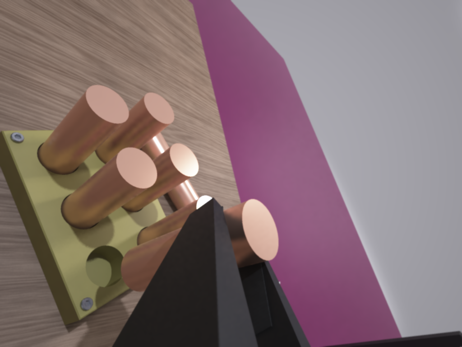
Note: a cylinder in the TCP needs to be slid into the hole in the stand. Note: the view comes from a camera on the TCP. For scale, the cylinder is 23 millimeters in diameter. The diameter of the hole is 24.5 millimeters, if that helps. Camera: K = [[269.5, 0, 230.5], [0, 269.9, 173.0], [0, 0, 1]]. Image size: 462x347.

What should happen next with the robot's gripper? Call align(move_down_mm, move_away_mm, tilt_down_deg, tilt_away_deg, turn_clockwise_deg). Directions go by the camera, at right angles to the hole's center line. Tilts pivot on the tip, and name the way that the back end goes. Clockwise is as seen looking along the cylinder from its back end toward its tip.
align(-9.4, 3.5, -3, 1, 0)
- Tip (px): (141, 267)
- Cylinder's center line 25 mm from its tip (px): (172, 257)
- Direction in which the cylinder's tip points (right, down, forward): [-0.76, 0.38, 0.53]
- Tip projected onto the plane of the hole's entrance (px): (106, 283)
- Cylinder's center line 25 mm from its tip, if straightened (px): (172, 254)
